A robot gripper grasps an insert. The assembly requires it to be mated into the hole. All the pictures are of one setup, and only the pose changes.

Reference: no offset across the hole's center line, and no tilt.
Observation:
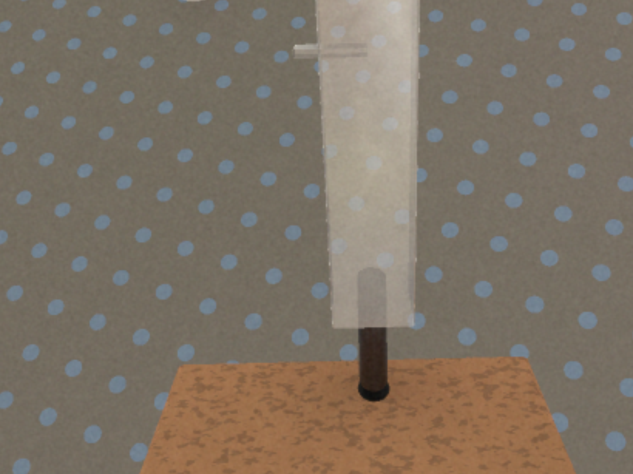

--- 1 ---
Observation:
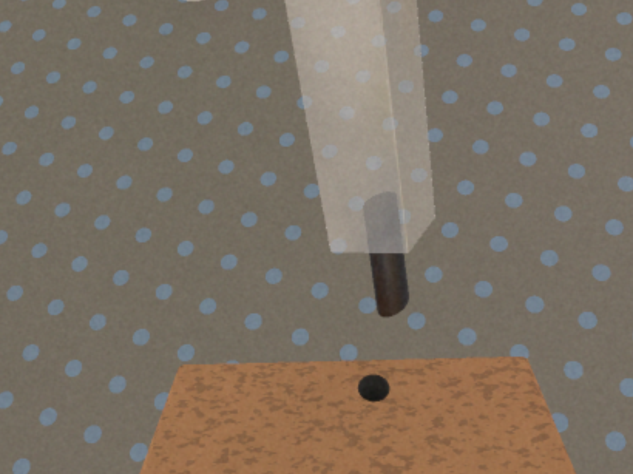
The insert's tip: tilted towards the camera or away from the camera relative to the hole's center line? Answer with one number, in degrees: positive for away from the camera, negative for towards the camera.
3

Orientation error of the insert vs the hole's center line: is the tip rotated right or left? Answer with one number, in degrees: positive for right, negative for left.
6

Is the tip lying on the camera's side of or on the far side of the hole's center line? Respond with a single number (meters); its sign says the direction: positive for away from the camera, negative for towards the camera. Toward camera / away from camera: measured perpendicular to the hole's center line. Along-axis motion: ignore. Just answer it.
0.0000

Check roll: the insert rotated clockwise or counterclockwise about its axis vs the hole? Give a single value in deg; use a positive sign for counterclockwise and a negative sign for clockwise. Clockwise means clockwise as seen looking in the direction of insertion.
-21

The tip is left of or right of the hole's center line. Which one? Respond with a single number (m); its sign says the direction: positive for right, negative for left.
0.0019

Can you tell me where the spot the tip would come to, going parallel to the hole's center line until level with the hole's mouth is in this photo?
[394, 387]

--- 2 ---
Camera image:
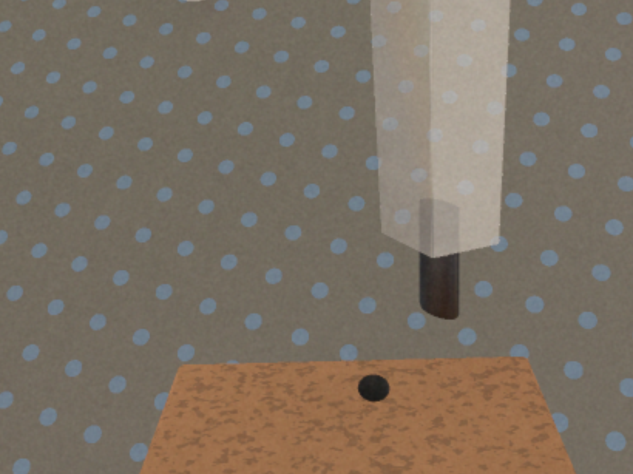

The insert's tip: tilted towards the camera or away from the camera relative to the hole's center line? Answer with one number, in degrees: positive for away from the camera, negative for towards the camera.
0

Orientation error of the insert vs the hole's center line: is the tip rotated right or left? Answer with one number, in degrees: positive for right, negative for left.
0

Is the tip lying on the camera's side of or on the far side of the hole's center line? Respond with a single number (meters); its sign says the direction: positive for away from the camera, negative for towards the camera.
0.0009

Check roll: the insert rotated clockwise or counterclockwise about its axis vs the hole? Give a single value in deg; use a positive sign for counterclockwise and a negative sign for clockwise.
29

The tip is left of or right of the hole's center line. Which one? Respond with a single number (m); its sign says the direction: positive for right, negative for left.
0.0060

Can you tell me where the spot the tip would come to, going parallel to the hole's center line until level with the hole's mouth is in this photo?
[439, 383]

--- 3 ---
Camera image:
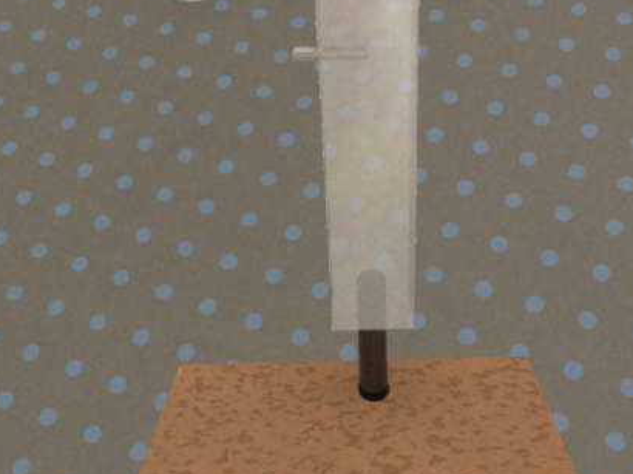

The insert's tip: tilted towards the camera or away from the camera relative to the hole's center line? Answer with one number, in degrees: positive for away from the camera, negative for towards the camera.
0

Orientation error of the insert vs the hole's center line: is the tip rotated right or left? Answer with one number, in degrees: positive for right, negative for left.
0

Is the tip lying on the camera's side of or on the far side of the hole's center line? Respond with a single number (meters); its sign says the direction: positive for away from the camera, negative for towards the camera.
0.0001

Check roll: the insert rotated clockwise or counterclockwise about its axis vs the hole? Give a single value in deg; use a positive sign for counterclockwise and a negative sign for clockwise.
0

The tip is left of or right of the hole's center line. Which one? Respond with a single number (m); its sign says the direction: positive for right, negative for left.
0.0000

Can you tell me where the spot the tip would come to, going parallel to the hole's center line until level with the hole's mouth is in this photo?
[373, 387]

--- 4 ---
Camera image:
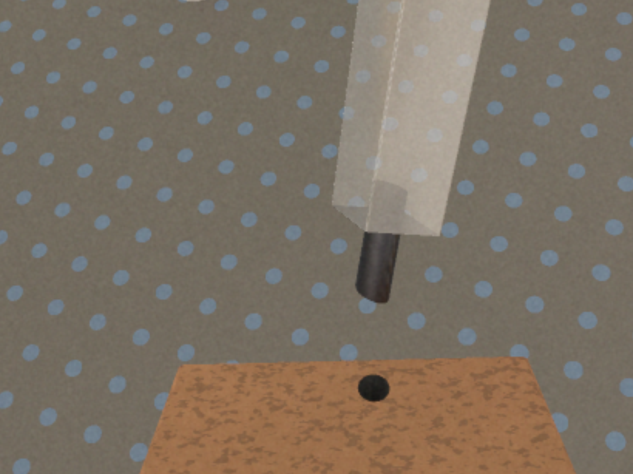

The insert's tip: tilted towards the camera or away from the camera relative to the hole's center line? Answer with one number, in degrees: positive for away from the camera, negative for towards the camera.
-3

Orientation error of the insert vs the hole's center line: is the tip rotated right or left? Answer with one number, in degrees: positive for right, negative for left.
-10

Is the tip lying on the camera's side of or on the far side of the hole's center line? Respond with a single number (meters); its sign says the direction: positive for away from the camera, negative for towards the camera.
0.0001

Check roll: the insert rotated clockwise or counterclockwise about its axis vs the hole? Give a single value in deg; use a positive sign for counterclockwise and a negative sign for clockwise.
21

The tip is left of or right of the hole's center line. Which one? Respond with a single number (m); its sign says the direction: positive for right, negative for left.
0.0000

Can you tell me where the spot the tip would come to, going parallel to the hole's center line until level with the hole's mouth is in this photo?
[373, 387]

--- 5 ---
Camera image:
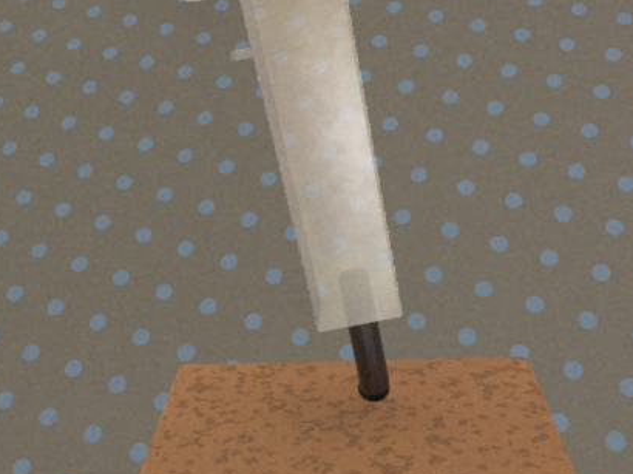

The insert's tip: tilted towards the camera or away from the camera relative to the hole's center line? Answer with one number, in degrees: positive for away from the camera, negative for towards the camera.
-5

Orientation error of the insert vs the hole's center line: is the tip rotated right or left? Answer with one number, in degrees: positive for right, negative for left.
10

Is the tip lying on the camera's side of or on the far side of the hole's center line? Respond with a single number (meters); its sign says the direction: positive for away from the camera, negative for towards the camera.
-0.0043

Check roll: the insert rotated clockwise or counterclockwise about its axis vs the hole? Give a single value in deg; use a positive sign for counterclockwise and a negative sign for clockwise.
0

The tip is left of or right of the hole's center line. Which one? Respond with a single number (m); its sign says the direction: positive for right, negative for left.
0.0001

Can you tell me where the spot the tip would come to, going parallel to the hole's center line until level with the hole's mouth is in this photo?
[375, 410]

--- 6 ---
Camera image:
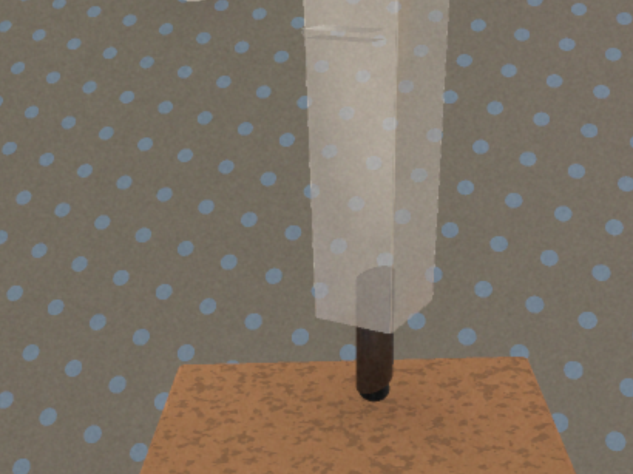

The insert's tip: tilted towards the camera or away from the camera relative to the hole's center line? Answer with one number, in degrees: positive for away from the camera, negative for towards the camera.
0

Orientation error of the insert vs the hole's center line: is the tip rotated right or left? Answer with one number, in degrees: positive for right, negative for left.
-2

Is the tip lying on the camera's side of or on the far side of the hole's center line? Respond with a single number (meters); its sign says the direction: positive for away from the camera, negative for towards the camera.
-0.0039

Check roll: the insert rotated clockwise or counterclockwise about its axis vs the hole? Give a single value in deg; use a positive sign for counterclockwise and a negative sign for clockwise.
-29

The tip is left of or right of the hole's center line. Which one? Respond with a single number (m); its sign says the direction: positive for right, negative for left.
0.0001

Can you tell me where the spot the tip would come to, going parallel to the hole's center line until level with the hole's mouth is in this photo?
[375, 408]

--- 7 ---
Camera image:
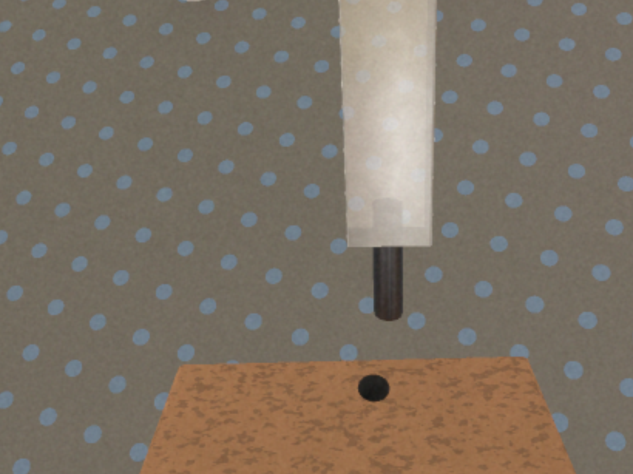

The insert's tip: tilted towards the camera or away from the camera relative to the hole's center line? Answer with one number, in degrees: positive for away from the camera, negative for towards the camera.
-7

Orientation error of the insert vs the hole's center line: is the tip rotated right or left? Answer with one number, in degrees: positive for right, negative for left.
0

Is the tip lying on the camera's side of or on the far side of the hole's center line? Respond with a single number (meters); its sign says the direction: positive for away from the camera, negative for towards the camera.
-0.0017

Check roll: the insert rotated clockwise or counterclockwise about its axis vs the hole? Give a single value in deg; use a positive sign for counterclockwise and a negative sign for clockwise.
0

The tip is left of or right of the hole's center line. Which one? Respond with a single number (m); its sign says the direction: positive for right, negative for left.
0.0014

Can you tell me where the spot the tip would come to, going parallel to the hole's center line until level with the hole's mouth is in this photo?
[389, 396]
